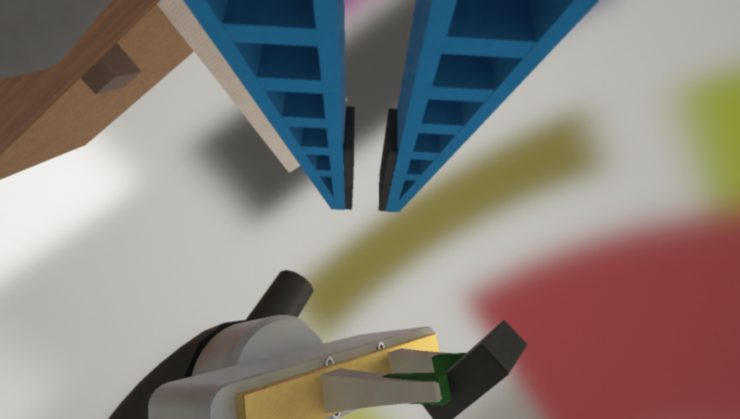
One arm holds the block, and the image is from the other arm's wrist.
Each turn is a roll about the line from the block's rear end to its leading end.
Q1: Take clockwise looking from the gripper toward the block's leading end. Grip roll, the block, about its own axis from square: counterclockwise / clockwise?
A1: clockwise

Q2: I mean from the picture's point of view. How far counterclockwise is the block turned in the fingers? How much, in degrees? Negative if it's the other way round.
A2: 10

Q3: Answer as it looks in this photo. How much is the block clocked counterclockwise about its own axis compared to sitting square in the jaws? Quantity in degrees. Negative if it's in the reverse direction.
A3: 10
